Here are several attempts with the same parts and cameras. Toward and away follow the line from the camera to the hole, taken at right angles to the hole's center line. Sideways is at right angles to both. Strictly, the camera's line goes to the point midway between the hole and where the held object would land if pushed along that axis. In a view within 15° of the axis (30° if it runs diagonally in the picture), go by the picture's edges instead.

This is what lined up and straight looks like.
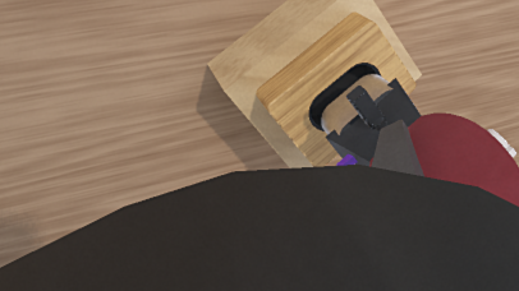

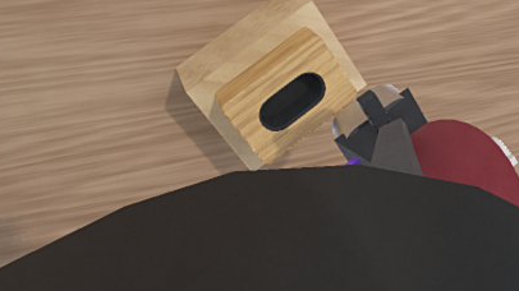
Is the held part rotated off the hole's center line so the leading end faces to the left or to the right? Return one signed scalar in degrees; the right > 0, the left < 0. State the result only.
3.9
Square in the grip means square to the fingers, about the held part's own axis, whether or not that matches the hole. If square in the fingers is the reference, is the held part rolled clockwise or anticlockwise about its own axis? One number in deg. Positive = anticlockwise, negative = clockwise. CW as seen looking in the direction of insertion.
-4.2
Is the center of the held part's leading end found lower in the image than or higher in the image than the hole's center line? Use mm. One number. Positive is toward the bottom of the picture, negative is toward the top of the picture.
-7.0
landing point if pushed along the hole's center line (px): [325, 74]
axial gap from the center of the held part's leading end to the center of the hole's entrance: 29.3 mm

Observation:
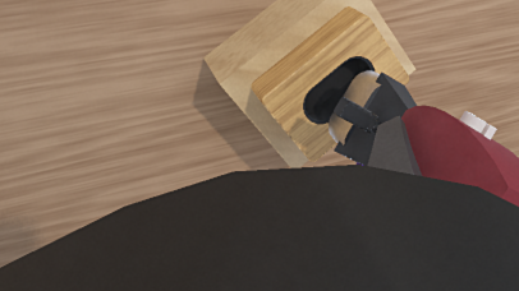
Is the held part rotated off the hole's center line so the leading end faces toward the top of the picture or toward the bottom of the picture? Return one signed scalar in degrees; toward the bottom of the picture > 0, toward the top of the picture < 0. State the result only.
0.4
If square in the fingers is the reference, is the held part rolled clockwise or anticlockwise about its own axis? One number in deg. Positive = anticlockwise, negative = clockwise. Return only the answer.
21.4
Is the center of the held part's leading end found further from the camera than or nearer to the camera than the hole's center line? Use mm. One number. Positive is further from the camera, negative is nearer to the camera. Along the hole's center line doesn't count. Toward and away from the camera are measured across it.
1.8
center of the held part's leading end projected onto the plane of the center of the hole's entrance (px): [343, 94]
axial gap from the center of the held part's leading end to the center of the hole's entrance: 7.7 mm

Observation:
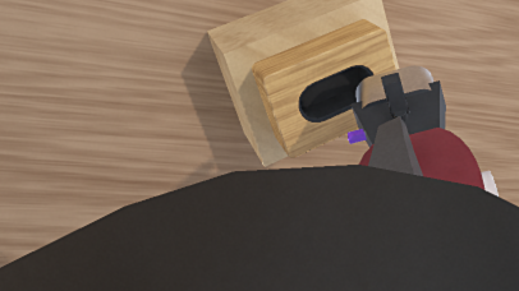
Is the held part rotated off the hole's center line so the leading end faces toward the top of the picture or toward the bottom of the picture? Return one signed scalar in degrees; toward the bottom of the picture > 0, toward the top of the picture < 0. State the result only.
-20.0
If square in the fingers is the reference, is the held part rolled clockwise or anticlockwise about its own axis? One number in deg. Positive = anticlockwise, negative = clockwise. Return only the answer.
-15.9
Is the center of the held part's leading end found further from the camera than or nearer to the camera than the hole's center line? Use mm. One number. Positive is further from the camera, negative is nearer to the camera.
5.7
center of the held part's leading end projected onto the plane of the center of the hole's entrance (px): [377, 73]
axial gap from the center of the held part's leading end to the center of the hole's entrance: 9.5 mm

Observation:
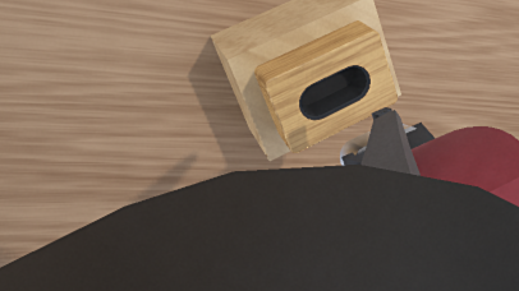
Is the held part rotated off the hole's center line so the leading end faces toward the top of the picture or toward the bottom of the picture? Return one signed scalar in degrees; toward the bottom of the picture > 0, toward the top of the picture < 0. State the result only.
7.3
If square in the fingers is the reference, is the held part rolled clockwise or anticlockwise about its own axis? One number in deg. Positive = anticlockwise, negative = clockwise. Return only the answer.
-20.1
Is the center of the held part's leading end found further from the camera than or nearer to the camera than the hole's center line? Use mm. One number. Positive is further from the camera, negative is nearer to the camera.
7.6
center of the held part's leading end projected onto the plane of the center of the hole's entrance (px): [344, 116]
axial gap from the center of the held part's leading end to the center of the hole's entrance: 19.7 mm

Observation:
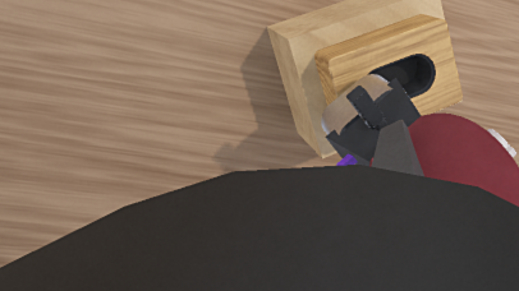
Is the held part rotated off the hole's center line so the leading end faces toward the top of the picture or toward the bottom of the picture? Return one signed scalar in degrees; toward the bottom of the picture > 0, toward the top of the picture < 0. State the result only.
-4.0
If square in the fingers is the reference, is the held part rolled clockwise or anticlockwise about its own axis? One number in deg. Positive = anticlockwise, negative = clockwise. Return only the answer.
0.0
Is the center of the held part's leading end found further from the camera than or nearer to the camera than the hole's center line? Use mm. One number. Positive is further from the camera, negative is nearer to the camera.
-10.3
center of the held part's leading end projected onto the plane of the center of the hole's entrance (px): [347, 99]
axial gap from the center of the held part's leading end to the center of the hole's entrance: 4.1 mm

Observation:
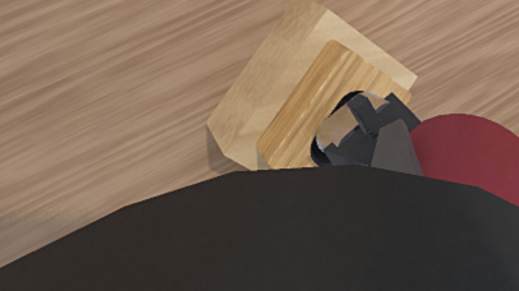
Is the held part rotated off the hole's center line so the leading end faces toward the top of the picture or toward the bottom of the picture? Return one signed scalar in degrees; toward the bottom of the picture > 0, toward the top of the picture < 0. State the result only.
6.1
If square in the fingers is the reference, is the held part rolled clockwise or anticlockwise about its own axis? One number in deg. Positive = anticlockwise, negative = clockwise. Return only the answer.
-5.1
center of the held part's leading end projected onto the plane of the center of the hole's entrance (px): [344, 119]
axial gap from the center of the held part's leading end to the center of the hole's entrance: 1.8 mm
